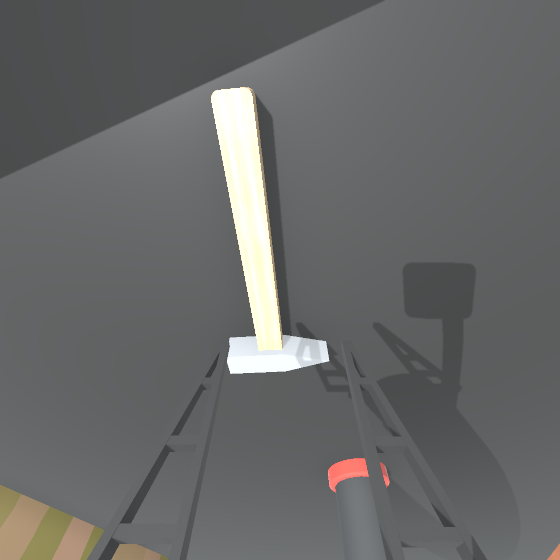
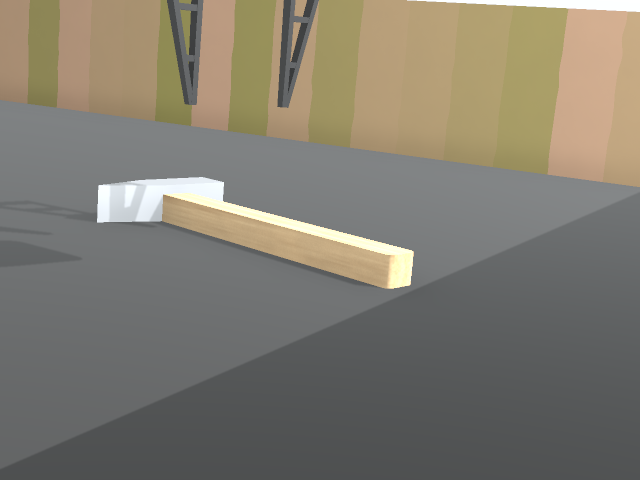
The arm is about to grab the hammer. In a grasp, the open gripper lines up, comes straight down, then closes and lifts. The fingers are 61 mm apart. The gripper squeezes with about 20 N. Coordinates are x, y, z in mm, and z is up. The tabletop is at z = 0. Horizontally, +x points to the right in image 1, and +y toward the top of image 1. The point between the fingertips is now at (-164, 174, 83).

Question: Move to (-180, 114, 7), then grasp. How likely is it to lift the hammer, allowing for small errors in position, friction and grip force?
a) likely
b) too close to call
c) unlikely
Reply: a

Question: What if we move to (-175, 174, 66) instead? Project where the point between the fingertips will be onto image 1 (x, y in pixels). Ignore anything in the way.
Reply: (267, 322)

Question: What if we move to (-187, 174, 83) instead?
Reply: (243, 343)

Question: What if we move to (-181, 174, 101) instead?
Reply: (252, 371)

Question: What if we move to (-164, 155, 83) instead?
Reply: (284, 365)
